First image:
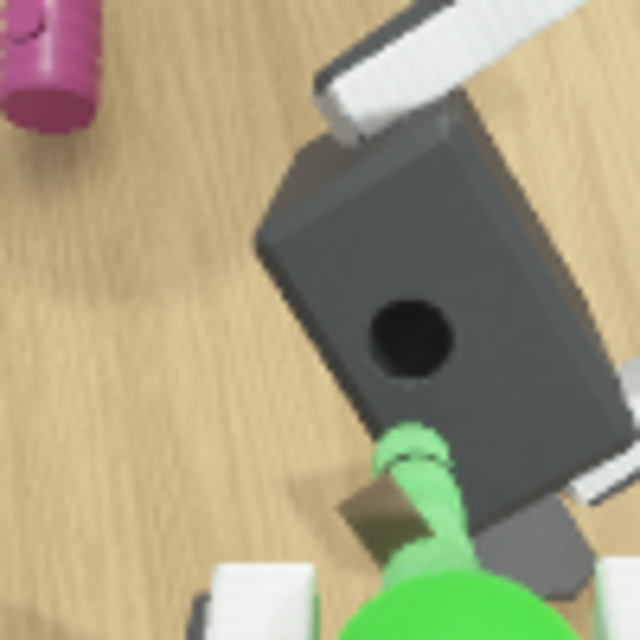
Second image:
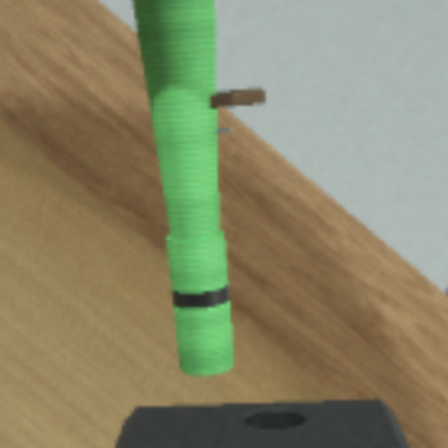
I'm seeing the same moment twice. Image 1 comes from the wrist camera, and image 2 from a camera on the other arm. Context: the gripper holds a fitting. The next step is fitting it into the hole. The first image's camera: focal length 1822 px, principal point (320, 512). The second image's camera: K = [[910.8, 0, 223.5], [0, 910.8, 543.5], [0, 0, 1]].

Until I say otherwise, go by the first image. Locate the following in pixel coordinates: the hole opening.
(408, 341)
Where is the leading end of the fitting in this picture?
(410, 461)
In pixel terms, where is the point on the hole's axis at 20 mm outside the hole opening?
(406, 404)
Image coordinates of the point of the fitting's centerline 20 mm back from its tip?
(425, 545)
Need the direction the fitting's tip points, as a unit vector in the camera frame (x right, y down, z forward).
[-0.01, -0.32, 0.95]
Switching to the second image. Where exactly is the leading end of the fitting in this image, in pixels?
(207, 367)
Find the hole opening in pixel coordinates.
(275, 417)
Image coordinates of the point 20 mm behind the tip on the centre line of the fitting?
(190, 183)
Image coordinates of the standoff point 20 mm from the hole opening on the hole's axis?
(272, 233)
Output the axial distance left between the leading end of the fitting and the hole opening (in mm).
4.9 mm
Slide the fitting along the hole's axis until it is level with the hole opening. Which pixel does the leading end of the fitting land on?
(208, 407)
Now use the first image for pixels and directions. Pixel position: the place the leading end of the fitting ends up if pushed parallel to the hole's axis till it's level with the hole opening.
(410, 444)
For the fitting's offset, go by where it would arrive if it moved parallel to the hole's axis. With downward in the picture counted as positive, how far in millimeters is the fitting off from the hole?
+8.8 mm
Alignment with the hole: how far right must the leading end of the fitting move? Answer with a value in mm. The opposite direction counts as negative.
-0.3
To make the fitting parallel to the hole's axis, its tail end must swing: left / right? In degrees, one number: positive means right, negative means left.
-4
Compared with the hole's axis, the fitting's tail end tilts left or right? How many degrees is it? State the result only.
Right, 4°
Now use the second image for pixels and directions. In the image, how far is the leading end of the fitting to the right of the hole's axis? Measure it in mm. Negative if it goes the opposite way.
-7.6
